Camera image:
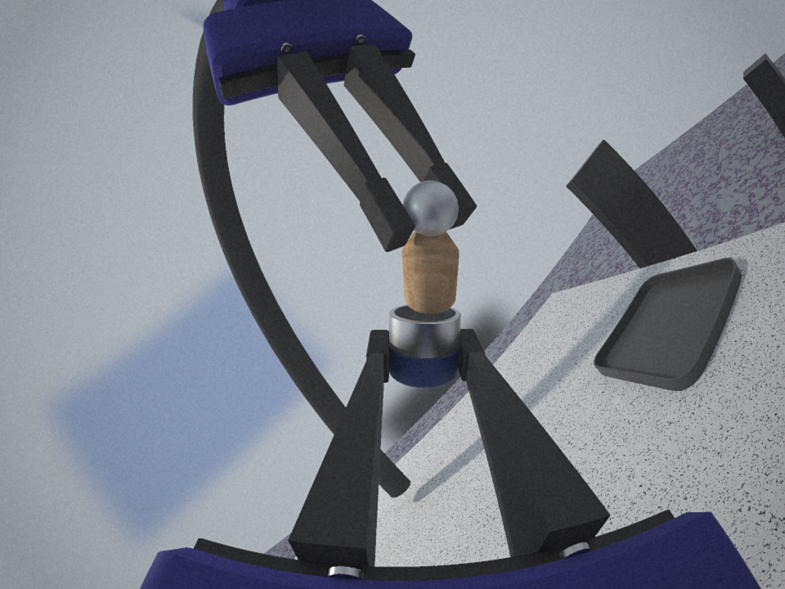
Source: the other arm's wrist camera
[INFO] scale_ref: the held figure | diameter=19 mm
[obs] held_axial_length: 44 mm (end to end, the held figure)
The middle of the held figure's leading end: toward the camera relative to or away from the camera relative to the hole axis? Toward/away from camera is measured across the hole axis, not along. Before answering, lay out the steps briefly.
Leading end at [430, 296], hole at [425, 312]
Gap along the axis ≈ 4.5 mm
Pushed straight in, it lands at [429, 308]
Its miss has a component of 3.3 px away from the camera
Scale that way ≈ 0.73 px/mm
Offset = 3.3 / 0.73 = 4.5 mm
=> away
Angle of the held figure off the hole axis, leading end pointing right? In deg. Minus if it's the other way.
1
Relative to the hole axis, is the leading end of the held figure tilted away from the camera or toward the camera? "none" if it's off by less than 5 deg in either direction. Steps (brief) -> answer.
If it were straight, the held figure would be seen about 77° from end-on
It's seen about 49° from end-on
Its back end leans 77 - 49 = 28° toward the camera, so its leading end points away from the camera
=> away
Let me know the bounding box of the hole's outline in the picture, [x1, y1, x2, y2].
[394, 304, 455, 321]
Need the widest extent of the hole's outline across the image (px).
62
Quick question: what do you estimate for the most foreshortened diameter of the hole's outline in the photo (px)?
17
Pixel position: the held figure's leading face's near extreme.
[429, 313]
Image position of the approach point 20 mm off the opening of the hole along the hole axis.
[426, 255]
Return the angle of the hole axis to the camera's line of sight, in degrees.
74
